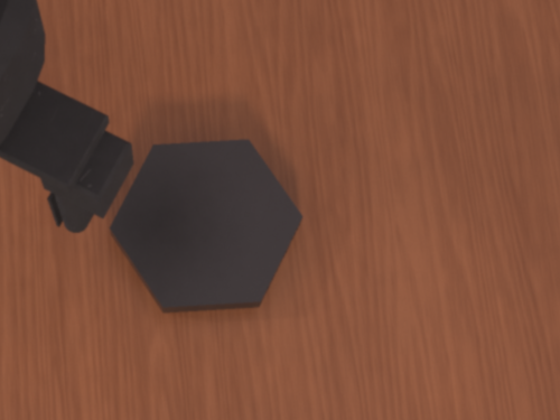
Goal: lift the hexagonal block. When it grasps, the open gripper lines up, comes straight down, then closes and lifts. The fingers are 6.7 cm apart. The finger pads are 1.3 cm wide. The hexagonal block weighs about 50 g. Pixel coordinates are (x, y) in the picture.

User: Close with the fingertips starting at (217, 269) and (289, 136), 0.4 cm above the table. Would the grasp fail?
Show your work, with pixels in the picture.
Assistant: Way in: a finger hits the hexagonal block at (230, 272).
Answer: Yes
